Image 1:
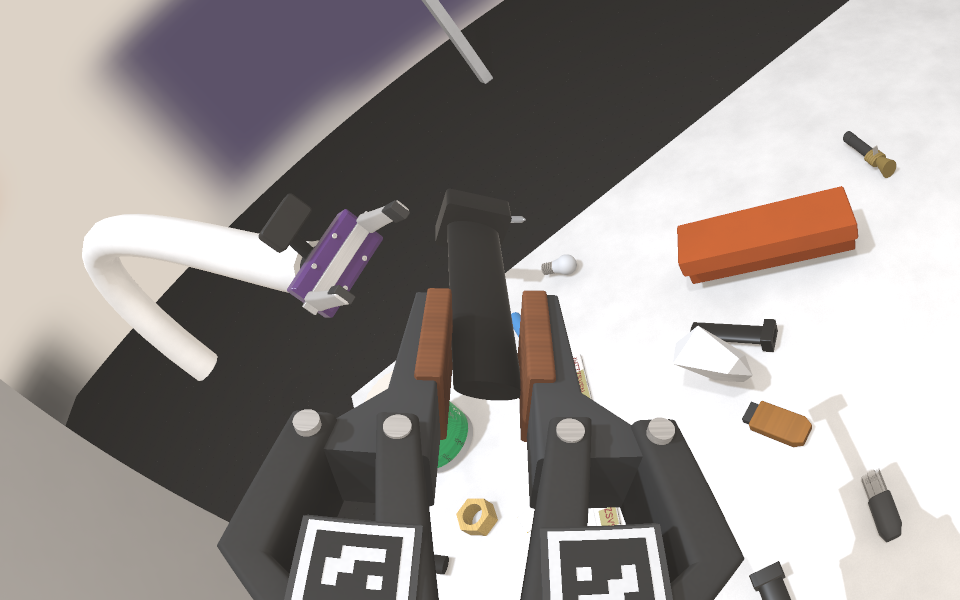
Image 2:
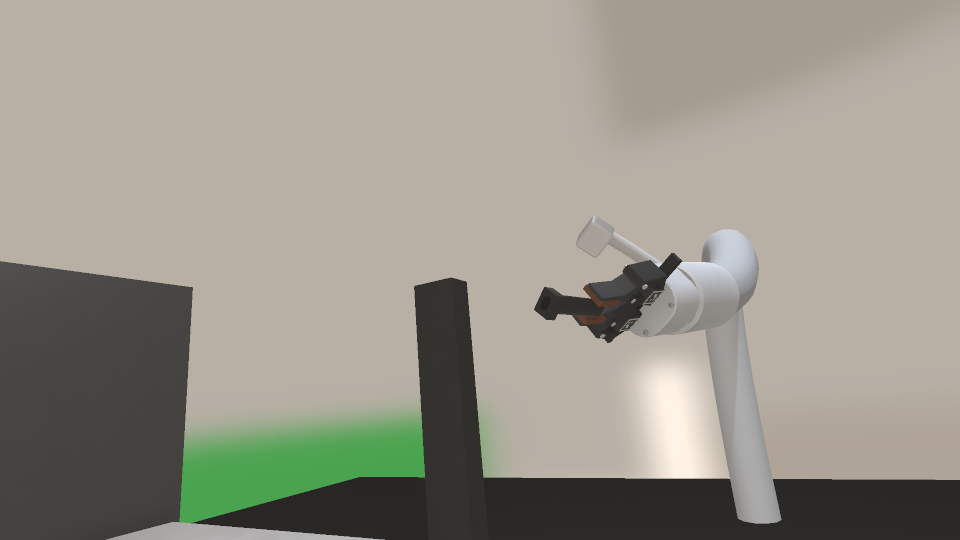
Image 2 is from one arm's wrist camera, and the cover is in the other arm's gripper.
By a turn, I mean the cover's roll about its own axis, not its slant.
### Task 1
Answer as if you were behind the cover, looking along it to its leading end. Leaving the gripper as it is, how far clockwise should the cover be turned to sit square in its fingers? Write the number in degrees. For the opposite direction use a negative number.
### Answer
-16

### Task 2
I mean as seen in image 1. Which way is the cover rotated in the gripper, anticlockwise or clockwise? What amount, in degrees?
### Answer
Clockwise, 16 deg
